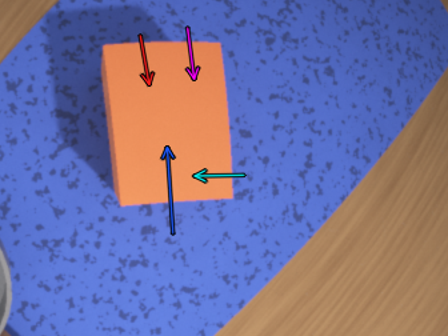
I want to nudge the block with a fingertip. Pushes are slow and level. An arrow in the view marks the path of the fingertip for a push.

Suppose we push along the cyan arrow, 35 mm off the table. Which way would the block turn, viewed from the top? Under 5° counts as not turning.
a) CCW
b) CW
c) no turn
b
